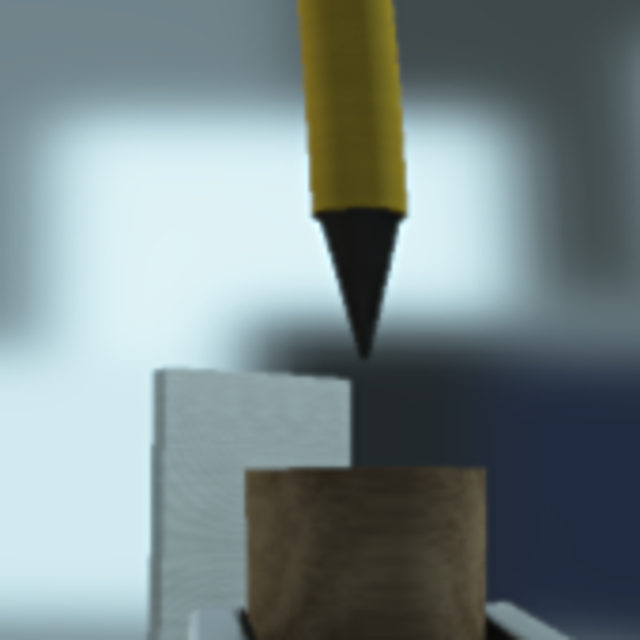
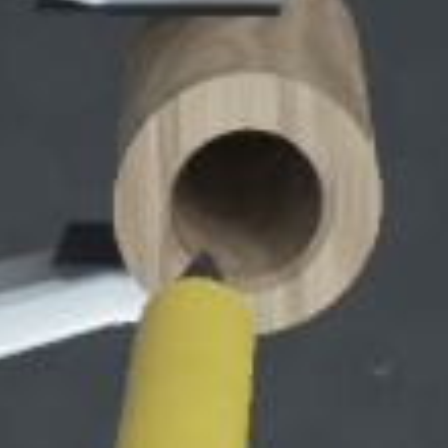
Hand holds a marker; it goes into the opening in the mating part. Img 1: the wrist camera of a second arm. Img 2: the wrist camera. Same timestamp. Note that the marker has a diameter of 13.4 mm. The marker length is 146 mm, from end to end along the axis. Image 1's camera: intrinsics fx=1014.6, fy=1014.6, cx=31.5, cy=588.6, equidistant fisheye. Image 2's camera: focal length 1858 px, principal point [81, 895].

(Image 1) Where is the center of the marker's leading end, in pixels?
[364, 359]
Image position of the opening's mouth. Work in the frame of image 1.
[365, 469]
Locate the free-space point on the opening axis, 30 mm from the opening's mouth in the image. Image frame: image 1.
[357, 256]
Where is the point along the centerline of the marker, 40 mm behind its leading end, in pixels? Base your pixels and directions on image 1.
[351, 76]
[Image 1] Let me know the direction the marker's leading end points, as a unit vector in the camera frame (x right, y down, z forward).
[0.02, 0.99, 0.15]
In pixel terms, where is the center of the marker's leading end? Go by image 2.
[205, 255]
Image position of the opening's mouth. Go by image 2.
[246, 210]
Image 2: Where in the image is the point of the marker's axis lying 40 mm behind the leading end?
[183, 426]
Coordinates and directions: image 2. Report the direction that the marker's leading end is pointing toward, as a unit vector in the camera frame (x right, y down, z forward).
[0.10, -0.70, 0.71]
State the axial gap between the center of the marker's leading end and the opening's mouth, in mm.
15 mm
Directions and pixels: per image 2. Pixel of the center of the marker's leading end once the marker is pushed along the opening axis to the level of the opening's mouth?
[205, 204]
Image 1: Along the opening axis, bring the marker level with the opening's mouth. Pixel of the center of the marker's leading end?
[367, 468]
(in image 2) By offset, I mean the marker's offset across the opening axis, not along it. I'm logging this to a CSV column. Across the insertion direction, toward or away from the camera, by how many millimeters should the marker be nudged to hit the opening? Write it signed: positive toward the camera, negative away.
-1
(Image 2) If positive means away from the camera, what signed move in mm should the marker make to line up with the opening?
+1 mm
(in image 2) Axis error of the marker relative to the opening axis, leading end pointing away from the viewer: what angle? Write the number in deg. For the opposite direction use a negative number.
-0.6
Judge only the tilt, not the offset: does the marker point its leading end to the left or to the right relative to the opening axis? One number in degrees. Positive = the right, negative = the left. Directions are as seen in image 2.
2.9
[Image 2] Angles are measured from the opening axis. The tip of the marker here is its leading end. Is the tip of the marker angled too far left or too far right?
Too far right
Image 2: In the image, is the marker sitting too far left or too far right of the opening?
Left
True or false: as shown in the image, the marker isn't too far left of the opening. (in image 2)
False
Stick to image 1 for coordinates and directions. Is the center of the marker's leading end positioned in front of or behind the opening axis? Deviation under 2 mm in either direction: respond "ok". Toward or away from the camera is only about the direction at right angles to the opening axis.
in front
